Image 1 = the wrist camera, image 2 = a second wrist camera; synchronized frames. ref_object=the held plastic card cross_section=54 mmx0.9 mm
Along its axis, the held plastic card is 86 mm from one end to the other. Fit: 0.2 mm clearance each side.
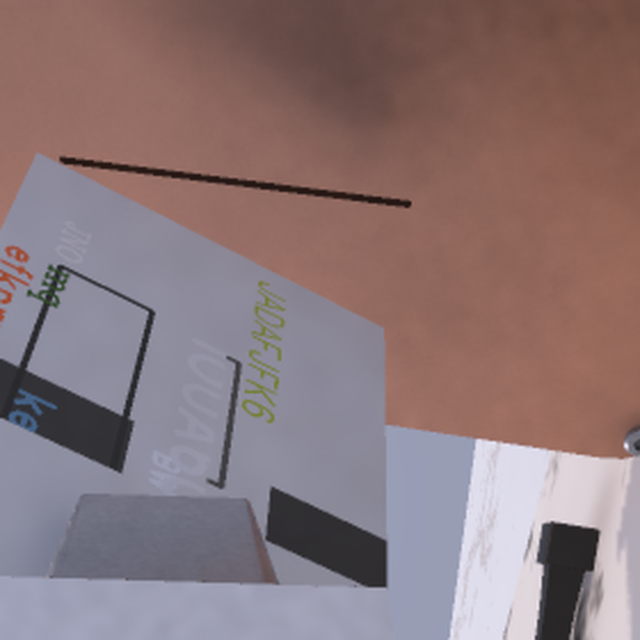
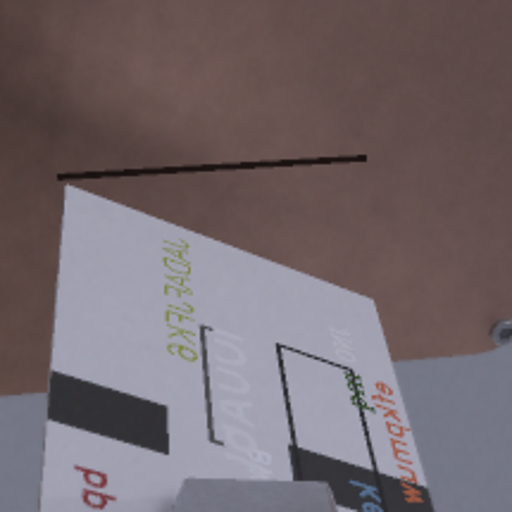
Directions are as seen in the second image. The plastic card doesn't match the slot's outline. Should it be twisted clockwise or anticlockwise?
anticlockwise

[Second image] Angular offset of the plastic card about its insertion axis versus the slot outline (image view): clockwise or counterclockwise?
clockwise

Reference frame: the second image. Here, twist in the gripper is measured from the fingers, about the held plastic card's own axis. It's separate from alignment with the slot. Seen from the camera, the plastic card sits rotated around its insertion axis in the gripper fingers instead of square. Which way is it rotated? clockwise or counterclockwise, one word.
clockwise

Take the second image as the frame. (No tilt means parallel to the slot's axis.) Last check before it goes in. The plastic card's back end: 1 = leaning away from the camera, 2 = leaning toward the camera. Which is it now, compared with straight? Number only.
1

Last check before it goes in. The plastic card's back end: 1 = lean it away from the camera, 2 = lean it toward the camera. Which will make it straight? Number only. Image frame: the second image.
2

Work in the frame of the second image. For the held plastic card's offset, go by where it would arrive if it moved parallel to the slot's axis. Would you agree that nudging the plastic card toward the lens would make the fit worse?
No

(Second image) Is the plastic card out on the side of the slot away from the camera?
Yes

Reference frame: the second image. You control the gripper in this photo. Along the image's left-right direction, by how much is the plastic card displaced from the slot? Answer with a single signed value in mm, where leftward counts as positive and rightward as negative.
+2.6 mm

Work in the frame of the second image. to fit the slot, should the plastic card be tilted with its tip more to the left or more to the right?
left

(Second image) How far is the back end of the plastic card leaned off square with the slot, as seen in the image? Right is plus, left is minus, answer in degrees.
-7°
